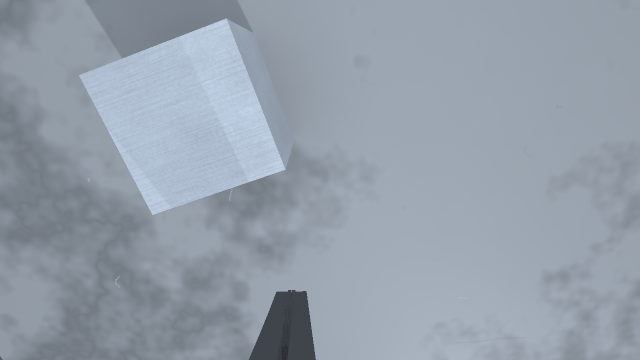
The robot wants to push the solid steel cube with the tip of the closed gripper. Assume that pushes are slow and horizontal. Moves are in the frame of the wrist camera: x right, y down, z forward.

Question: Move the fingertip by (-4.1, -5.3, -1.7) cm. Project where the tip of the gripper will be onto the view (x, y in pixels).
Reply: (163, 164)

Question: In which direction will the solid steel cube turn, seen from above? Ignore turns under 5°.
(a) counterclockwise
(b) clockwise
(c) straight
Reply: b

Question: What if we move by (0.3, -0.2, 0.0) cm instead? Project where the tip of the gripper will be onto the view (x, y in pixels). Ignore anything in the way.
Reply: (299, 301)
